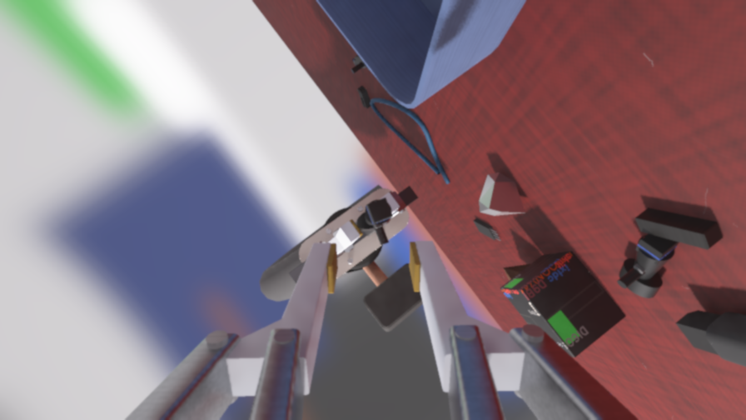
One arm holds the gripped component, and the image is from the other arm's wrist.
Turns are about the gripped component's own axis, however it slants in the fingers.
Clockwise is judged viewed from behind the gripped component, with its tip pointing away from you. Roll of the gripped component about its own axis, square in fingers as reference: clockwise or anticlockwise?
Anticlockwise
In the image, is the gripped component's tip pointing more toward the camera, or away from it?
Toward
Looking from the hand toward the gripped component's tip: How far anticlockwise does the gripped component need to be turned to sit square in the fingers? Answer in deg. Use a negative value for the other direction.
-15
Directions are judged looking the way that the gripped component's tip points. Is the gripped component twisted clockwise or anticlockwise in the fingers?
Anticlockwise
